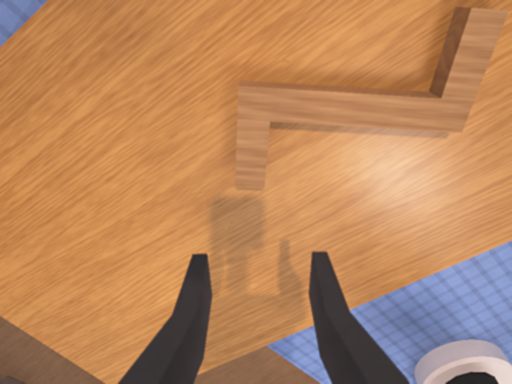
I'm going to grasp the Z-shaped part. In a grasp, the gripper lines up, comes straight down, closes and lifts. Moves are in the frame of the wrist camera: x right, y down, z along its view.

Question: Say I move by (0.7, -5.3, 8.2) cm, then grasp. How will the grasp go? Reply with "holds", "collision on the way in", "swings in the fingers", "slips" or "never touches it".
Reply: collision on the way in
